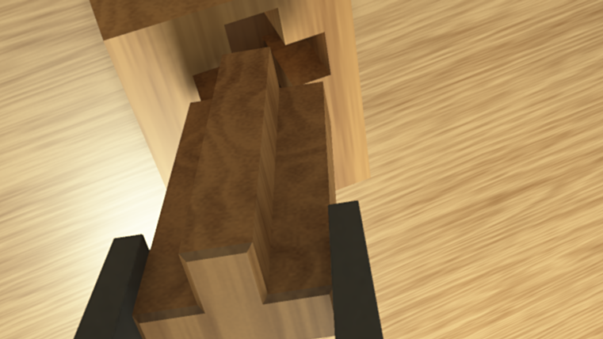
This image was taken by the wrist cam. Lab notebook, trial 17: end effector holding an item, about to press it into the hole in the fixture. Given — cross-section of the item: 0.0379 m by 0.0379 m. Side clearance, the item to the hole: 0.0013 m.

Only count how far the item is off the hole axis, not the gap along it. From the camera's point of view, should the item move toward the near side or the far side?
Toward the near side.
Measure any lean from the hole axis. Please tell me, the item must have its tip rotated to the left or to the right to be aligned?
To the left.
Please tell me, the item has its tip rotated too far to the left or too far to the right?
Too far to the right.
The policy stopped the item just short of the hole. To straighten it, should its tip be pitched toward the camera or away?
Its tip should be pitched toward the camera.
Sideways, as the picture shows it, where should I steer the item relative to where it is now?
Further right
